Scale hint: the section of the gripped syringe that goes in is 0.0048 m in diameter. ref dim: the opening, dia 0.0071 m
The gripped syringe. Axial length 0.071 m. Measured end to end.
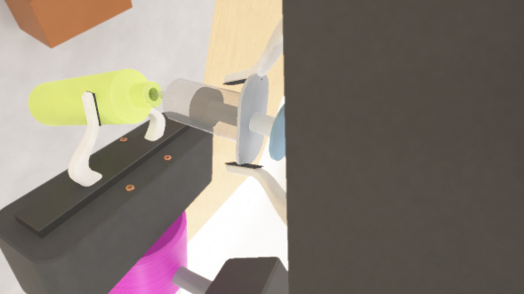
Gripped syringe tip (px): (159, 93)
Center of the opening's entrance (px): (153, 94)
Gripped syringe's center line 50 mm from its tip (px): (241, 118)
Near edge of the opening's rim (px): (148, 94)
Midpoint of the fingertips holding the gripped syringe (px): (228, 123)
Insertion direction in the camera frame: [-0.85, 0.02, 0.52]
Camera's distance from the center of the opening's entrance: 16.1 cm
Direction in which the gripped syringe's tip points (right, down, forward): [-0.83, -0.26, 0.49]
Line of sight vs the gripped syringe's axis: 46.8°
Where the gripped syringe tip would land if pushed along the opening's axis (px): (156, 94)
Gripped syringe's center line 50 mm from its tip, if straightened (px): (244, 85)

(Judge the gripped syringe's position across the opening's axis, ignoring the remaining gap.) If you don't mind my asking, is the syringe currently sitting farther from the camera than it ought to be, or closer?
farther

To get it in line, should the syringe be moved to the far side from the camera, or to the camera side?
To the camera side, 2.0 mm.
